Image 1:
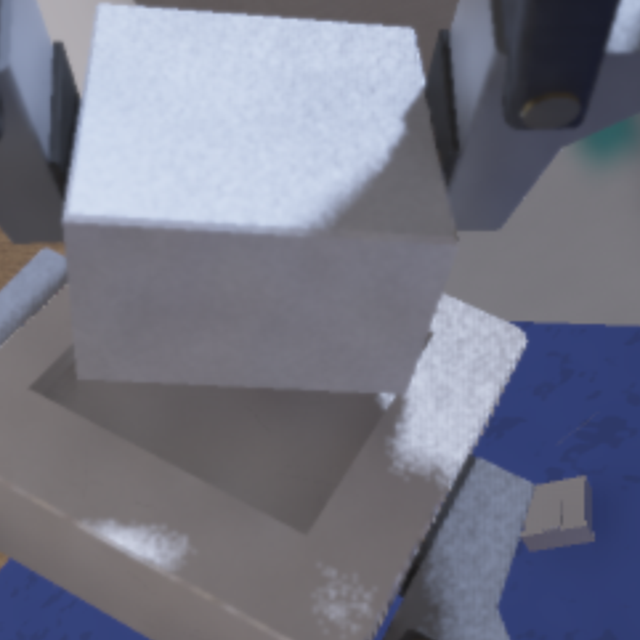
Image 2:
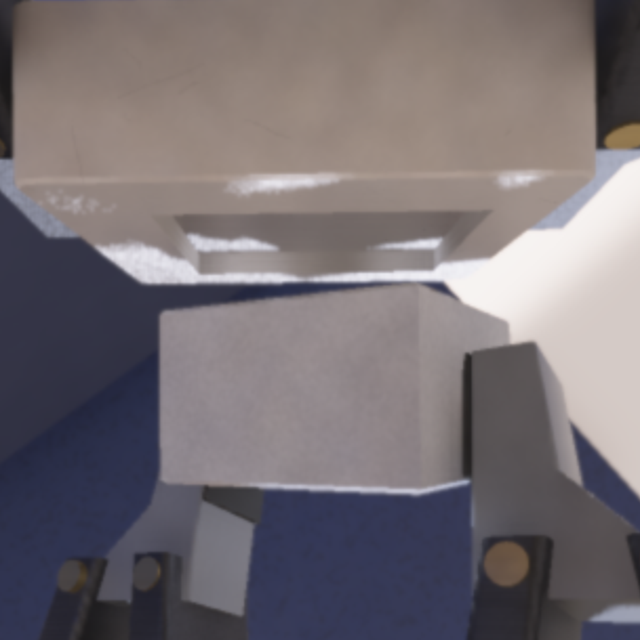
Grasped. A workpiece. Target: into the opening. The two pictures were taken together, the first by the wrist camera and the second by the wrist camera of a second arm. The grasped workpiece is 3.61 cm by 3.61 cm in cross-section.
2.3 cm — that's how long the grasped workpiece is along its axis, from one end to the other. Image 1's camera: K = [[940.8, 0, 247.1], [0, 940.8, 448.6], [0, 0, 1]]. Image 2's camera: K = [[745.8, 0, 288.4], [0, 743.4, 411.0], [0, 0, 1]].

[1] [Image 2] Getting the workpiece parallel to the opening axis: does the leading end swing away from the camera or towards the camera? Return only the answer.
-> towards

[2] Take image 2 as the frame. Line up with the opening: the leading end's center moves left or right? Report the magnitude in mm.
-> left, 3.6 mm

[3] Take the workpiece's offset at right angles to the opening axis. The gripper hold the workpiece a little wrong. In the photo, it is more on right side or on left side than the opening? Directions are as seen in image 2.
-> Right side

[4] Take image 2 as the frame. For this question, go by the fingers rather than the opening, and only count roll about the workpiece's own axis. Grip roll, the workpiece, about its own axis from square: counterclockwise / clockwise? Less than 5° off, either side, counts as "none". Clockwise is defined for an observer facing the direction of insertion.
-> none

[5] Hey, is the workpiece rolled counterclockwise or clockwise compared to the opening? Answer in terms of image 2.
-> counterclockwise

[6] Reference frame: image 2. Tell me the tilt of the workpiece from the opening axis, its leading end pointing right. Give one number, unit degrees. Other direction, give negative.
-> 0

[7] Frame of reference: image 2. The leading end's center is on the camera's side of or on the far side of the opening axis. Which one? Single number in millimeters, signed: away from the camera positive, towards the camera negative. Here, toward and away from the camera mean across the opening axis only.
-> +4.9

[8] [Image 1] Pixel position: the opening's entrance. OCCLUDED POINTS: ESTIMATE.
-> [242, 359]

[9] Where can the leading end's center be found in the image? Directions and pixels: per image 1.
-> [242, 274]

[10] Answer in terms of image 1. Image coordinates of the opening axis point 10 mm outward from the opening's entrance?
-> [251, 300]

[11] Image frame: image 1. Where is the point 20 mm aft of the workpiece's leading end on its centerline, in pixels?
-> [258, 132]

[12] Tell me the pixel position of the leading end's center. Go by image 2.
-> [344, 315]

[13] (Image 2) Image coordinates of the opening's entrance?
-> [317, 248]

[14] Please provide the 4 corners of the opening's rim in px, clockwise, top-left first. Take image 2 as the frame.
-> [150, 215], [493, 210], [433, 271], [198, 274]

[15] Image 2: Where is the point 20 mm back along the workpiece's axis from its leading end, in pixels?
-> [346, 458]

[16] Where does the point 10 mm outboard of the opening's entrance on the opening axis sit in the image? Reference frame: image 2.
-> [318, 323]

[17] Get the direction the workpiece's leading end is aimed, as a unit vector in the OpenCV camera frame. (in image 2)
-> [-0.01, -1.00, 0.02]

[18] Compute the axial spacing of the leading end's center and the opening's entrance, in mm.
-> 8.4 mm

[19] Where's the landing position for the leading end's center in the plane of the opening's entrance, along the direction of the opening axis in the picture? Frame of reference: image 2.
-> [344, 255]

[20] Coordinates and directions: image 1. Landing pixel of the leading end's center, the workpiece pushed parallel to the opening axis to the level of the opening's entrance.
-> [235, 323]

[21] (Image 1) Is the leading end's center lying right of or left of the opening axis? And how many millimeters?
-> left, 1.5 mm

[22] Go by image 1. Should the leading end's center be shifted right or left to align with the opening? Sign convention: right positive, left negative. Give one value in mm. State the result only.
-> +1.5
